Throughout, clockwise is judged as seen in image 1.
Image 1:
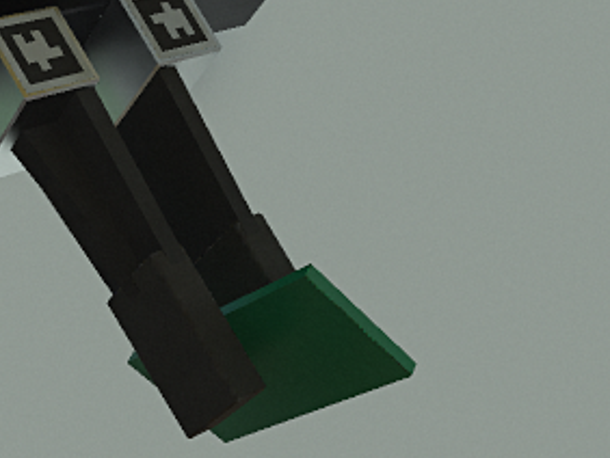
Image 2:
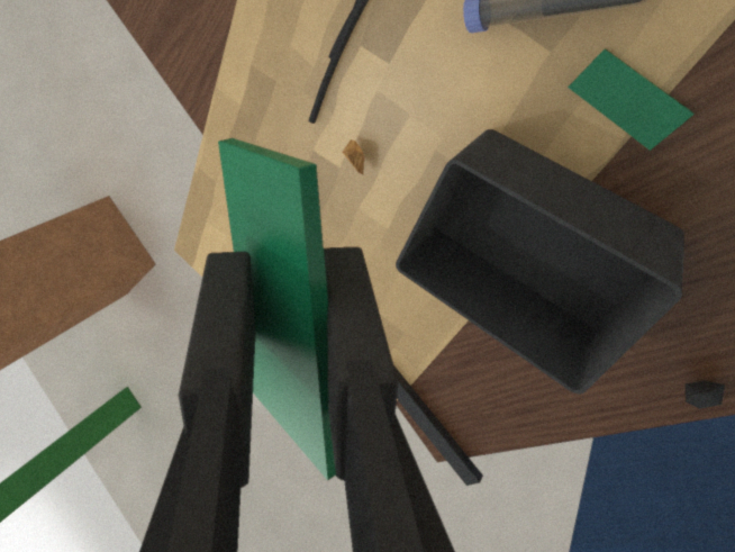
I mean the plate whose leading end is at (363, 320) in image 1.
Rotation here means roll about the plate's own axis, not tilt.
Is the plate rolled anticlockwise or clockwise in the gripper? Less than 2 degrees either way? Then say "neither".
Anticlockwise
